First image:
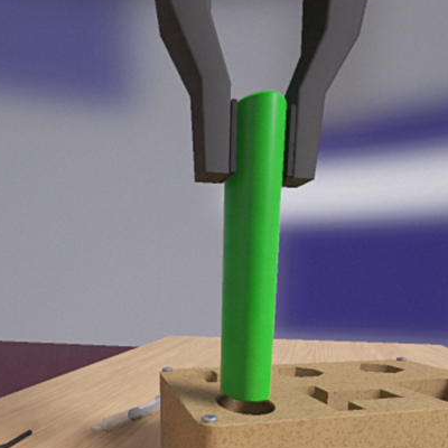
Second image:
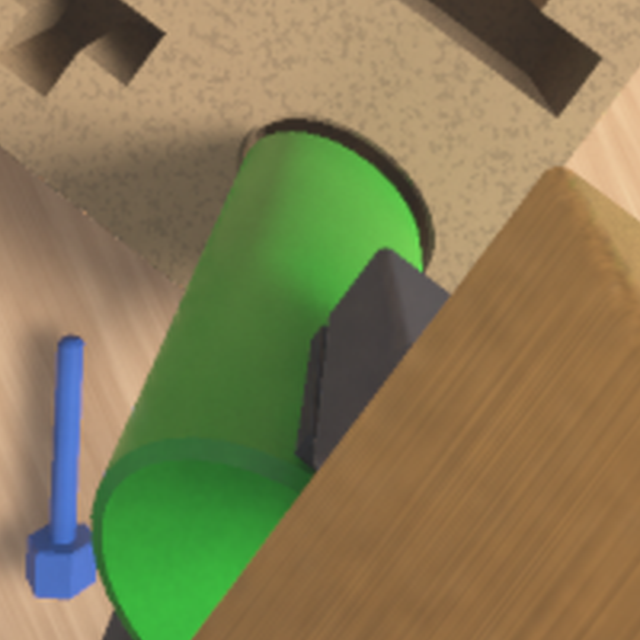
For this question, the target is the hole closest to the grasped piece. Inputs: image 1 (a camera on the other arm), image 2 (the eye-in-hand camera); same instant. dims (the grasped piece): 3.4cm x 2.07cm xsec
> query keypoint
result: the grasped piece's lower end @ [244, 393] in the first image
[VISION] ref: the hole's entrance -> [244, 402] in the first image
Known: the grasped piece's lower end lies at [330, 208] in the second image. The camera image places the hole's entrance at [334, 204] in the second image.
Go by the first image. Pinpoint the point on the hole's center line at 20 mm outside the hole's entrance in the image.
[245, 359]
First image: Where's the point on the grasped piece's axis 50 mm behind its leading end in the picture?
[248, 279]
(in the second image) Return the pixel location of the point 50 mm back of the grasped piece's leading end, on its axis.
[315, 318]
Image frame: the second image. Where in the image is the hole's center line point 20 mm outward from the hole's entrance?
[329, 239]
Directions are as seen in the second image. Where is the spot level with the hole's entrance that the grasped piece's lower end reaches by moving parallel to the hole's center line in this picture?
[331, 201]
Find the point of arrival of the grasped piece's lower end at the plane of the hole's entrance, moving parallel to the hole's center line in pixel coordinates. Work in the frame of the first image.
[243, 402]
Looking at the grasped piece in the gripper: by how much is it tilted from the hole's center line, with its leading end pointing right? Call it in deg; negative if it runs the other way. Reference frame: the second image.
0
